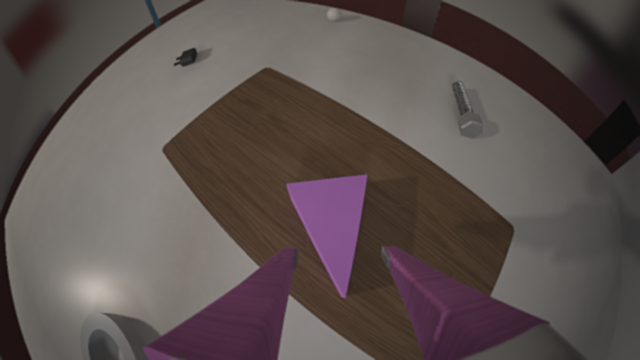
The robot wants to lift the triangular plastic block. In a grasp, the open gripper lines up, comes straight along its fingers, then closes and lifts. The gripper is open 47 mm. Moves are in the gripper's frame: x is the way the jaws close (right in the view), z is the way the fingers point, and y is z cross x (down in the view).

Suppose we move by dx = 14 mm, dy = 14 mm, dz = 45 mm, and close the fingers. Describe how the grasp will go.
A finger hits the triangular plastic block on the way in.
